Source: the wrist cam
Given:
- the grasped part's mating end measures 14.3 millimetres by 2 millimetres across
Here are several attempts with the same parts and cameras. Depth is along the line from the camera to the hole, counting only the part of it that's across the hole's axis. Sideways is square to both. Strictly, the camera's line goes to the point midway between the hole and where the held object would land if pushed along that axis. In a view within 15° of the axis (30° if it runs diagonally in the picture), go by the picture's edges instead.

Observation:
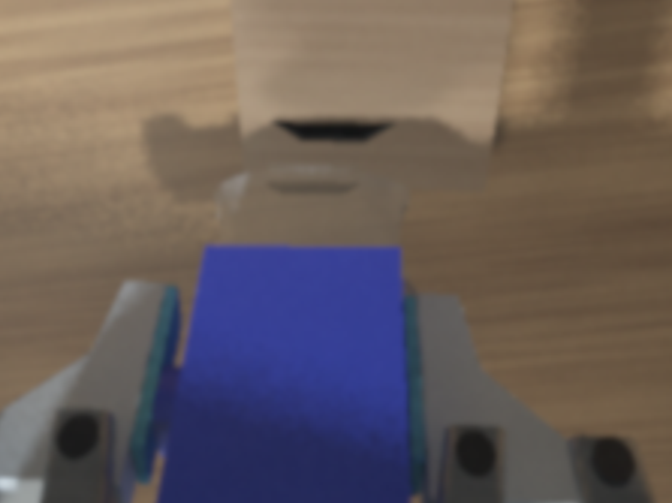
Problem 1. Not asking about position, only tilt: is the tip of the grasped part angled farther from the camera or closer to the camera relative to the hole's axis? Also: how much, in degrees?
0°
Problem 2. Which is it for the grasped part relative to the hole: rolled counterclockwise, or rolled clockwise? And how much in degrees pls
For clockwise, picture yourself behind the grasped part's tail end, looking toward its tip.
2° counterclockwise
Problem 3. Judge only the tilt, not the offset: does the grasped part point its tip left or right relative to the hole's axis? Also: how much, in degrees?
0°

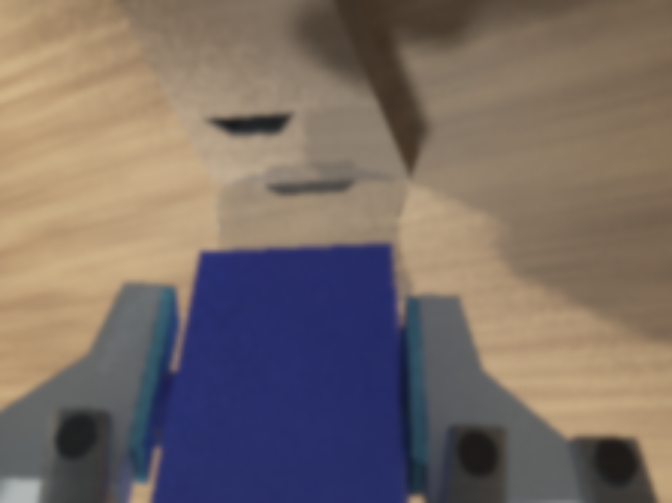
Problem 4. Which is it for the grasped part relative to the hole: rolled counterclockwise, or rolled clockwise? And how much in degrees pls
17° clockwise
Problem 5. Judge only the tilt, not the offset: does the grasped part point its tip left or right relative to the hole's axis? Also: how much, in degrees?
18° left

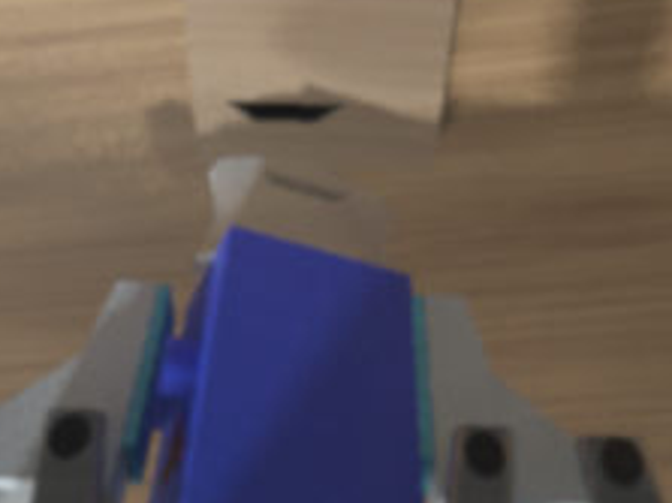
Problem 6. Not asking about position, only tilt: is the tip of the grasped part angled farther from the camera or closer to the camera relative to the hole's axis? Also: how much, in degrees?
1° farther
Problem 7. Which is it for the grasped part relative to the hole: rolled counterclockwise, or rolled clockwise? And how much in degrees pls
21° clockwise
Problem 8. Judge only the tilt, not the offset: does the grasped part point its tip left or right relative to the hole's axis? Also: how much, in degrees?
0°

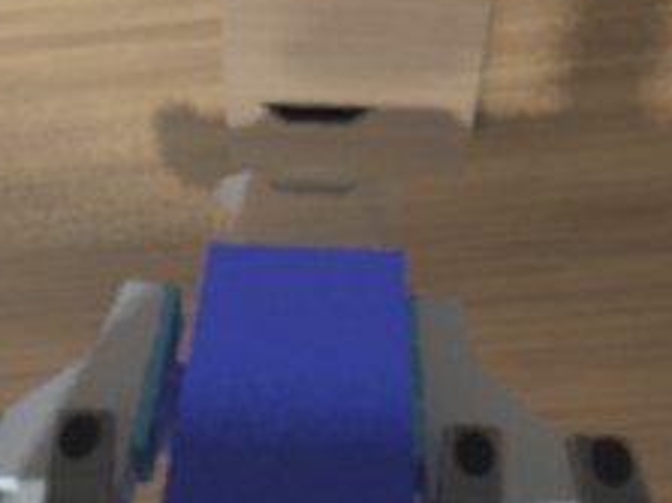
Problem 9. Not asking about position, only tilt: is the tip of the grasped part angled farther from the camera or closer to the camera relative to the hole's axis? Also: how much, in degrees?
0°
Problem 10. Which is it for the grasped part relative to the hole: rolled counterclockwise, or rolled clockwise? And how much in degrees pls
0°
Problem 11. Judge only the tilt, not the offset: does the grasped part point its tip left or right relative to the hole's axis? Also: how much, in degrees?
0°

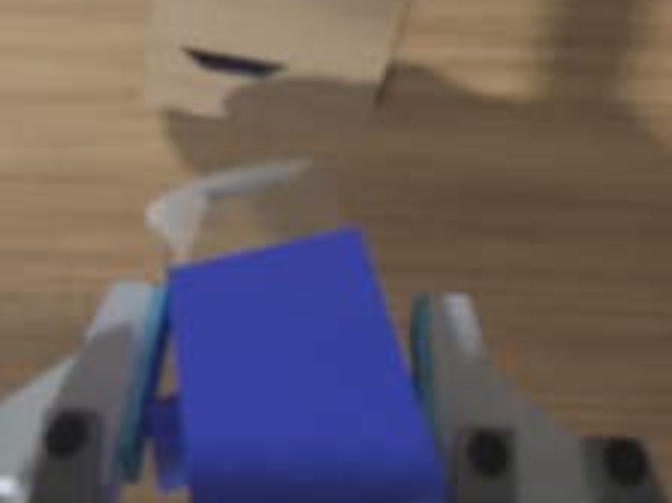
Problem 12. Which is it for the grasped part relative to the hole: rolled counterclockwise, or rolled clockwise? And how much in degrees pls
10° counterclockwise
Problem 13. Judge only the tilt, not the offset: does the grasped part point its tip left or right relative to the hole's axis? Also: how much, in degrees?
17° left

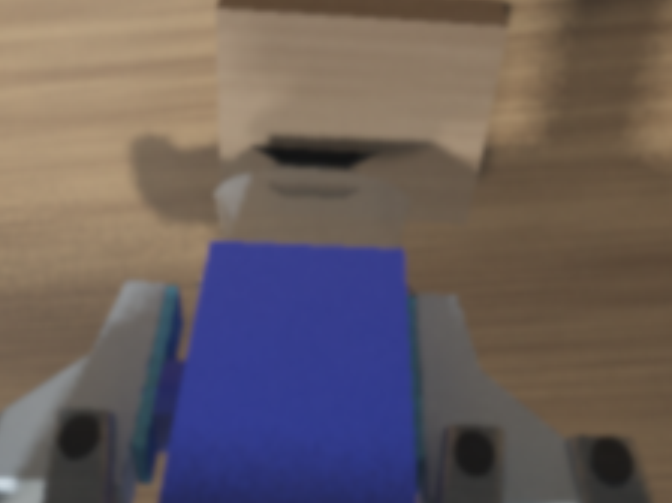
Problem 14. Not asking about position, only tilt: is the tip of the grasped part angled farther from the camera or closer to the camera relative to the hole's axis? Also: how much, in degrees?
1° farther
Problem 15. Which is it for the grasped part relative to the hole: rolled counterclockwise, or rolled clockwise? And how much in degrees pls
2° counterclockwise
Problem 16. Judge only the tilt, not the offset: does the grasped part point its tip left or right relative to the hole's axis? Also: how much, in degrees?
0°

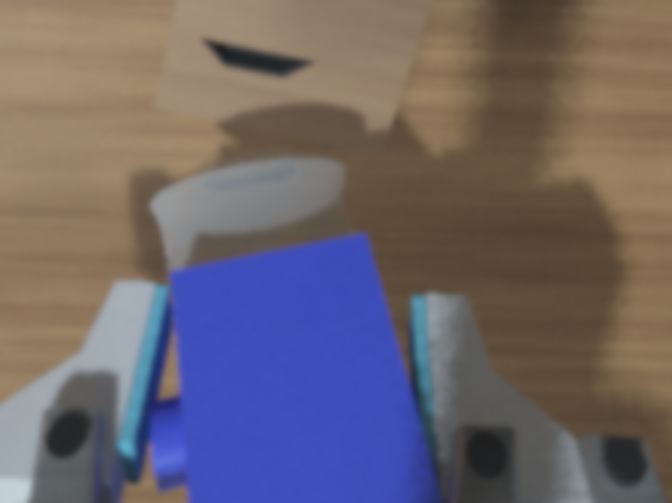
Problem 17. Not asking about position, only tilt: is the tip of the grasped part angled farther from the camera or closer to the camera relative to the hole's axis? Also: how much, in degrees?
16° closer
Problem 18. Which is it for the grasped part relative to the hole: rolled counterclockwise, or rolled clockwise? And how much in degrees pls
13° counterclockwise
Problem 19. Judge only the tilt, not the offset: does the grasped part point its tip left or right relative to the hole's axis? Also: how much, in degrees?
15° left
